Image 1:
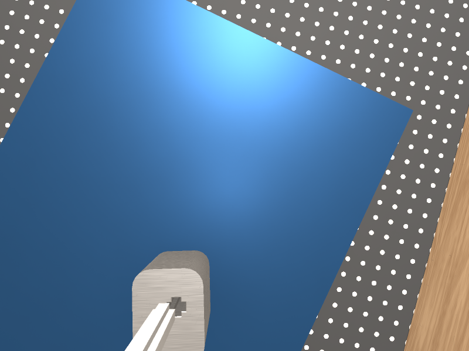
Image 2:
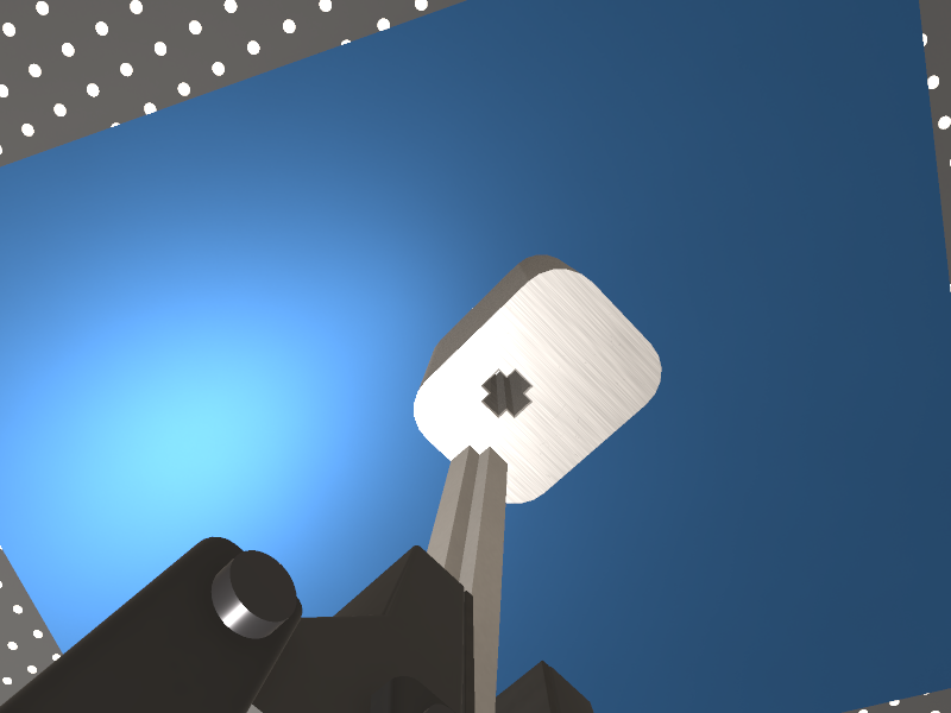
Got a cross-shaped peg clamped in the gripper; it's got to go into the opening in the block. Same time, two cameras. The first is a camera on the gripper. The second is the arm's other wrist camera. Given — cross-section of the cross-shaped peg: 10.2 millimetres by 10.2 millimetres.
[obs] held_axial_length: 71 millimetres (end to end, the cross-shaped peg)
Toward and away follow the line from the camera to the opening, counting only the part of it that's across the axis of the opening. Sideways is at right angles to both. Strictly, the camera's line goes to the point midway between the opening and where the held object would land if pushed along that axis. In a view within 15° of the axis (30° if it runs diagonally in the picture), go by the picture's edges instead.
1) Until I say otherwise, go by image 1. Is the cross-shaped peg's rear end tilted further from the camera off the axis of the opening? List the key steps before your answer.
If it were straight, the cross-shaped peg would be seen about 27° from end-on
It's seen about 23° from end-on
Its rear end leans 27 - 23 = 4° nearer to the camera, so its tip points further from the camera
So: No

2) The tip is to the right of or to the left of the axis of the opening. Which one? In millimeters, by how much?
Left, 4.0 mm

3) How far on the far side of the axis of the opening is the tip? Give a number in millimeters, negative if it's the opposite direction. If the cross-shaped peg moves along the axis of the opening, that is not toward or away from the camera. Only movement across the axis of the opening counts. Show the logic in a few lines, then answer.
Image 1: tip at (163, 314), opening at (176, 307)
Image 2: tip at (479, 471), opening at (506, 393)
Let g be the gap along the axis, d the offset away from image 1's camera, and s the offset to the right in image 1
s ≈ -4.0 mm
In image 1 it looks 4.9 mm out along the axis: 0.42 g + 0.91 d + 0.02 s = 4.9
In image 2 it looks -6.9 mm across the axis (right is positive): 0.98 d - 0.18 s = -6.9
Solving: g = 28.7 mm, d = -7.8 mm
So: -7.8

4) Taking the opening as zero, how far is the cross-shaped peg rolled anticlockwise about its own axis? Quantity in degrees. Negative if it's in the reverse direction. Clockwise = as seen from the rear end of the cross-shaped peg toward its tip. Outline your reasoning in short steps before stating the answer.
Across its tip, its midline runs from (152, 314) to (175, 314)
Matched to the opening, that would run from (152, 315) to (175, 314)
So it's rolled about 2° clockwise
So: -2
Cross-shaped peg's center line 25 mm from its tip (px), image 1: (149, 340)
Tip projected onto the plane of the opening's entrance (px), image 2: (480, 418)
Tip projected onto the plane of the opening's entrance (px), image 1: (176, 291)

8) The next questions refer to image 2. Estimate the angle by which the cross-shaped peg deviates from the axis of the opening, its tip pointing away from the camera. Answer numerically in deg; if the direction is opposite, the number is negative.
-1
